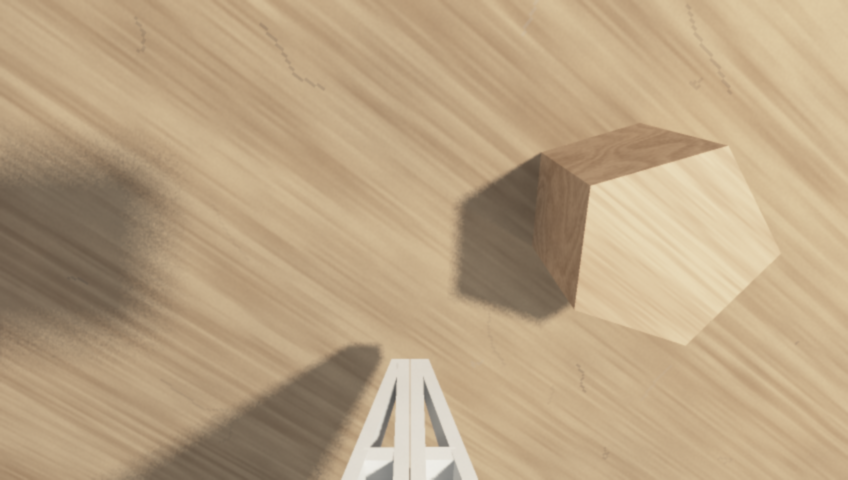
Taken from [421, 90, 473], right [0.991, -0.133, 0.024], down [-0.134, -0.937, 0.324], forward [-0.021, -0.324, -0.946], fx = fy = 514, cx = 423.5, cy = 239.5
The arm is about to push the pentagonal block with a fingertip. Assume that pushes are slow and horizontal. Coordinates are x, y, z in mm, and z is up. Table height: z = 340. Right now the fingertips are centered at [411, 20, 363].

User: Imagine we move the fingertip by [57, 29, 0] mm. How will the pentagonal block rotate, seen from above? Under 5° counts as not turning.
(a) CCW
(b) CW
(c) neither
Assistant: c

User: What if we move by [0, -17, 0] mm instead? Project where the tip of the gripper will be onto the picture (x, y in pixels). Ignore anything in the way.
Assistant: [419, 422]
